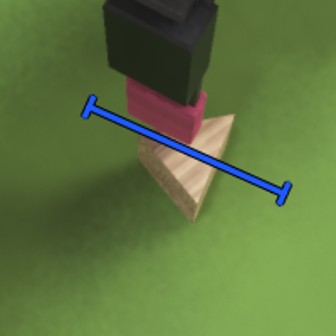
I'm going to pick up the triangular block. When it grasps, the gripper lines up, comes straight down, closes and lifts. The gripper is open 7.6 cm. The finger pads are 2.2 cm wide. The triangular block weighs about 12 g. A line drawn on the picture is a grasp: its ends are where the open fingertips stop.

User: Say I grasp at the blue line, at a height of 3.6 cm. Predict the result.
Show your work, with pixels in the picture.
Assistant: Open fingertips: (89, 106) and (283, 193)
Way in: clear.
The fingers overlap it by 0.4 cm from their tips.
Width at the pads: 2.9 cm
Once gripped, the pads press on it head-on.
Weight: about 12 g
Center of mass: (187, 163), 0.2 cm horizontally from the middle of where it's gripped
The pads can hold that.
Answer: It's held firmly, and lifts cleanly.
